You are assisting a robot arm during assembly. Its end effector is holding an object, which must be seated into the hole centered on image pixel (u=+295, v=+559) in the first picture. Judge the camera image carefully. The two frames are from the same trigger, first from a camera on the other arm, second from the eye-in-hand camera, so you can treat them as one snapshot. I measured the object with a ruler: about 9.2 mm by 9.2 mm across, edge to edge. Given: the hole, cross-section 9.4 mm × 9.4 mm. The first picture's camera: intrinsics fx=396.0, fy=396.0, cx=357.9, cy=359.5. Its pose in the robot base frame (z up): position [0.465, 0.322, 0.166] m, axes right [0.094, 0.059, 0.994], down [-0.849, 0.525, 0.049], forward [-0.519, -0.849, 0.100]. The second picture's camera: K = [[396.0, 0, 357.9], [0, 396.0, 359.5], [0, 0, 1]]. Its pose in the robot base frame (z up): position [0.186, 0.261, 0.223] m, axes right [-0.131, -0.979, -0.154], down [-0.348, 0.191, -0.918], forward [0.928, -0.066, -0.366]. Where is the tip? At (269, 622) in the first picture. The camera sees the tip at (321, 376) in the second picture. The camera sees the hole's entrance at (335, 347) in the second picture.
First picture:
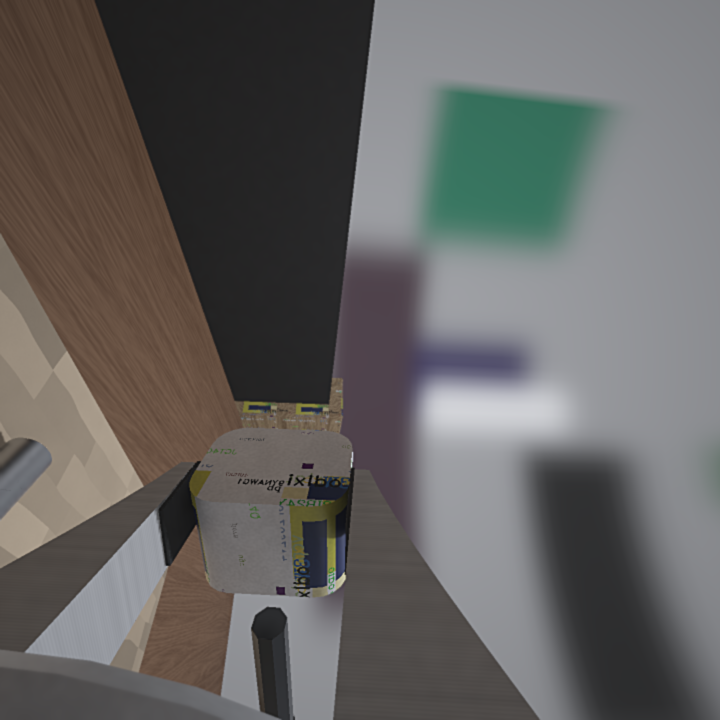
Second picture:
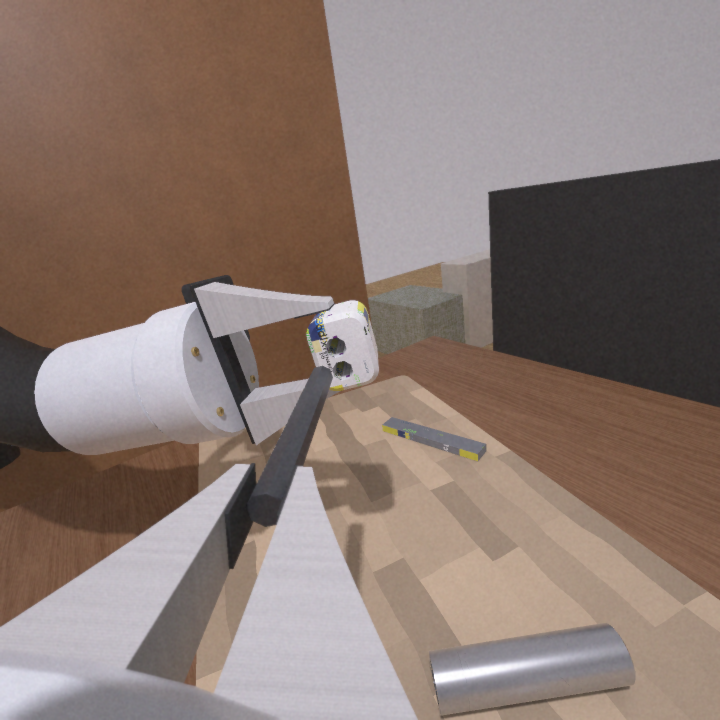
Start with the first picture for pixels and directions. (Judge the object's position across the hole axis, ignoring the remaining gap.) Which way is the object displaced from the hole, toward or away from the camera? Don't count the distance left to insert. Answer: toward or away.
toward
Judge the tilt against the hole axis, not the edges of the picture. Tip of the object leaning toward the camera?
No
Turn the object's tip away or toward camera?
toward
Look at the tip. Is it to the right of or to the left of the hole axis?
left
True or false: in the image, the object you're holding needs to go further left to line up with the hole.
False
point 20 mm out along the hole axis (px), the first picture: (297, 608)
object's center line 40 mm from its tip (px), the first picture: (276, 711)
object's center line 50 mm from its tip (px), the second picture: (298, 433)
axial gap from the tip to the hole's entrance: 16.0 mm
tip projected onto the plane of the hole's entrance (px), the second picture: (325, 364)
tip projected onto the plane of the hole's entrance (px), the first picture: (265, 581)
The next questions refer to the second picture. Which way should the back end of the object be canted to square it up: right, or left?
It should be canted right.
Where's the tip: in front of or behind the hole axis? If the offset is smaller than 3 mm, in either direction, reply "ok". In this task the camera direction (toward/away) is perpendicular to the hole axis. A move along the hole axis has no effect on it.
behind
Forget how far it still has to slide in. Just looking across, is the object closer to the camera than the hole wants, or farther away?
farther away
